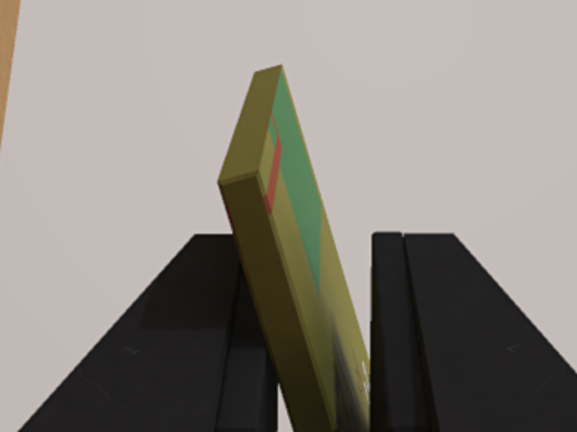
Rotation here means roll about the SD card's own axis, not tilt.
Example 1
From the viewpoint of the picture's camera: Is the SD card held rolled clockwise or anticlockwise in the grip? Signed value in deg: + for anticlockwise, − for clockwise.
16

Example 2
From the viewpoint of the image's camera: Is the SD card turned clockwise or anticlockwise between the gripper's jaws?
Anticlockwise

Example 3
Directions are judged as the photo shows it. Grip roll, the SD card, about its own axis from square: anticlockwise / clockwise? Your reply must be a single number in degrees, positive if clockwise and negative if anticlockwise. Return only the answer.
-16

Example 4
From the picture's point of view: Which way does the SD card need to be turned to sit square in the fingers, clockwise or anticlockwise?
Clockwise
